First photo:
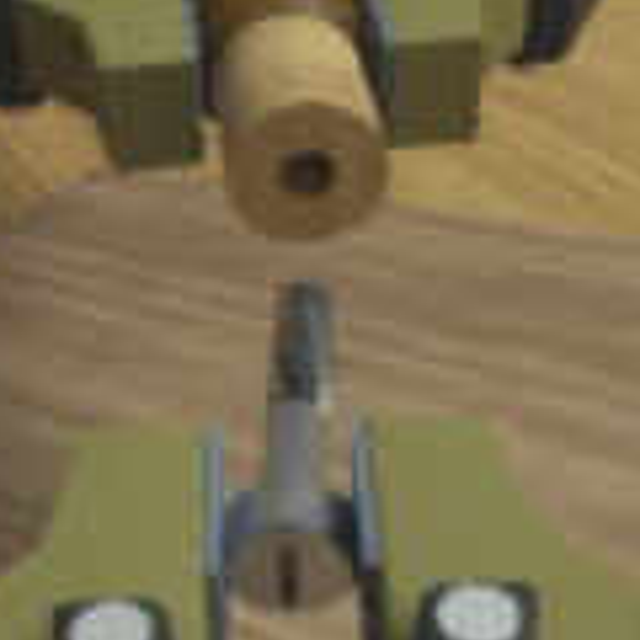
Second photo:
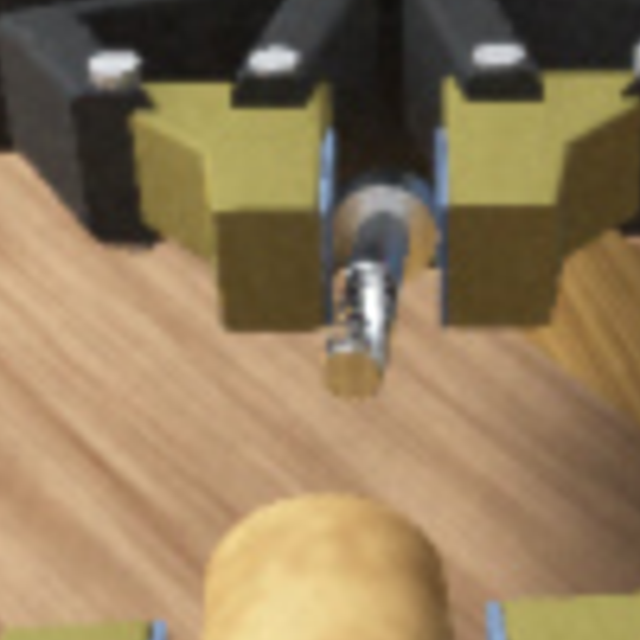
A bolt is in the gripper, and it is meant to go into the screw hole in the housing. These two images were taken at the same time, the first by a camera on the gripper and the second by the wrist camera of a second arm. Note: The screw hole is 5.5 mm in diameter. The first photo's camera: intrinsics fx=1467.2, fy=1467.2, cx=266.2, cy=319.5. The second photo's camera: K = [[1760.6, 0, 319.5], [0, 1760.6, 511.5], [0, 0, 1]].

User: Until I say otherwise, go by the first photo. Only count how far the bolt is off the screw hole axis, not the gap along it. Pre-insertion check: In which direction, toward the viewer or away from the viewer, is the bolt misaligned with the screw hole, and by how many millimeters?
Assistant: Toward the viewer, 2.8 mm

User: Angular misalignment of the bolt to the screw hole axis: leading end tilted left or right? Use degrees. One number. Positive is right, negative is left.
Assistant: 9.3

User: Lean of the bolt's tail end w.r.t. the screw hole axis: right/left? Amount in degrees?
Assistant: Left, 9.3 degrees
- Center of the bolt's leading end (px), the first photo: [305, 300]
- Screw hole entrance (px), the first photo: [307, 175]
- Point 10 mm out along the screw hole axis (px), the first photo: [320, 232]
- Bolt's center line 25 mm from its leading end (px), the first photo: [292, 525]
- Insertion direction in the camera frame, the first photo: [-0.10, -0.60, 0.79]
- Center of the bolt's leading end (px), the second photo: [351, 375]
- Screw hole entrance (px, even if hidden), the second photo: [325, 592]
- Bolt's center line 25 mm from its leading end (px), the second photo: [383, 236]
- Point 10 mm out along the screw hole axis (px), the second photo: [320, 504]
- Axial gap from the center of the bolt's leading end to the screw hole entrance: 23.3 mm
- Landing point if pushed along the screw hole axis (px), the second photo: [367, 561]
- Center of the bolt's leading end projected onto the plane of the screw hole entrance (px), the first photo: [277, 156]
